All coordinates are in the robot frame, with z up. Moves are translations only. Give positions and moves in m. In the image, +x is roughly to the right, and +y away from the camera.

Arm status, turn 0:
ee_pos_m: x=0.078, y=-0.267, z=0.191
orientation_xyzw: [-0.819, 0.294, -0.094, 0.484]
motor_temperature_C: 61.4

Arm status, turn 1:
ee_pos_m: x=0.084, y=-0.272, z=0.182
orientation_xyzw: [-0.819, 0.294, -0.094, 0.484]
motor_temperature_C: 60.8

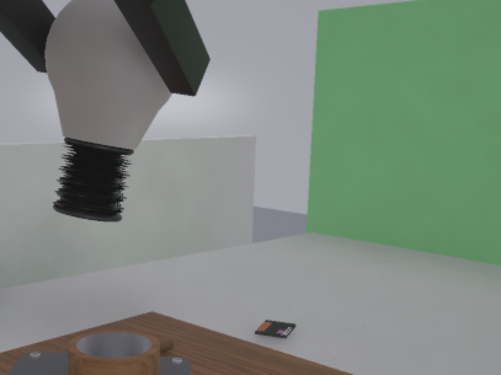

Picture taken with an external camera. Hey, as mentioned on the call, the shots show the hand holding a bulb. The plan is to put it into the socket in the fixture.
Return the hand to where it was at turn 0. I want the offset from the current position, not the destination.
x=-0.006, y=0.005, z=0.009

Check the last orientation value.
[-0.819, 0.294, -0.094, 0.484]
